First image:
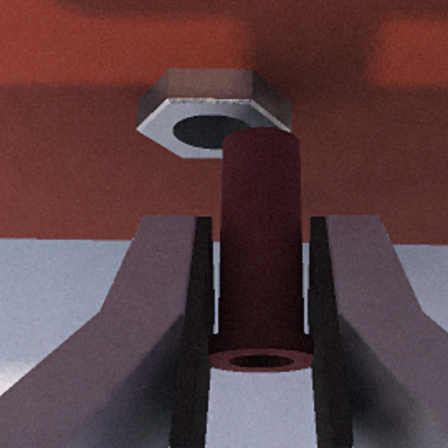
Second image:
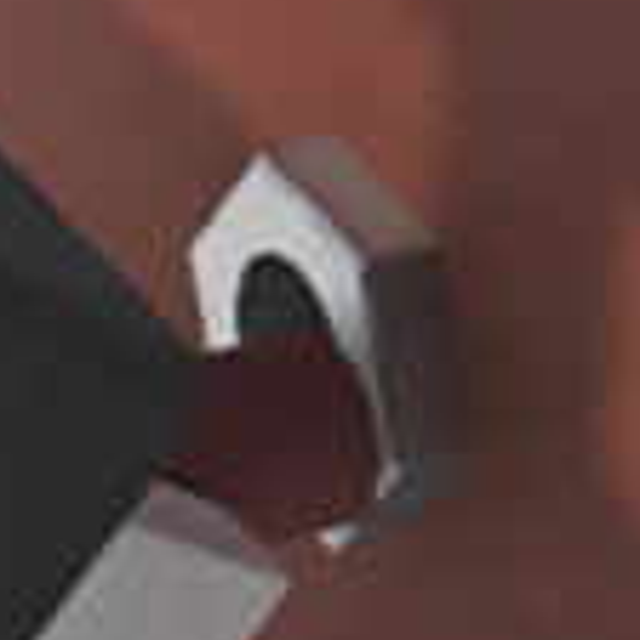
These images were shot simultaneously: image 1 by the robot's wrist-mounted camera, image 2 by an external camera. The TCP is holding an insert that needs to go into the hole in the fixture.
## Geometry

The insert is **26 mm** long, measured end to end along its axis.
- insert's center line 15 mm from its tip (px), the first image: x=261, y=264
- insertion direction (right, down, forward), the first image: [0.02, -0.91, 0.41]
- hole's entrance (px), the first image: x=213, y=132
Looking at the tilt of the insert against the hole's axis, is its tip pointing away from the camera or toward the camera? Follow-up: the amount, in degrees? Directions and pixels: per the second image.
2° away
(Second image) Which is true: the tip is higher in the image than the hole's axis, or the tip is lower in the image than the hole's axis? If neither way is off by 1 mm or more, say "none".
lower
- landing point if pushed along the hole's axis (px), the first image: x=261, y=132
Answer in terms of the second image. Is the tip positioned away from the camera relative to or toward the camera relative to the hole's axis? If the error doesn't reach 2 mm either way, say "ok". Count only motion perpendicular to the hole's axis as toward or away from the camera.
toward
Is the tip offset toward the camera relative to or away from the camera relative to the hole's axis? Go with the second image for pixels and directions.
toward
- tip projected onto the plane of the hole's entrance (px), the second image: x=356, y=418
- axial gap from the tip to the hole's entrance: 1.7 mm
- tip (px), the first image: x=261, y=144
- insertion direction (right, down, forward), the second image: [0.90, -0.23, 0.37]
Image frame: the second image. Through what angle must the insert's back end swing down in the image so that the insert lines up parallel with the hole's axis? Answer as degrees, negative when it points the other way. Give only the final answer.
1
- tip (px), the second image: x=325, y=426
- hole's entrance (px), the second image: x=290, y=355
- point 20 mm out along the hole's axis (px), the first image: x=206, y=294
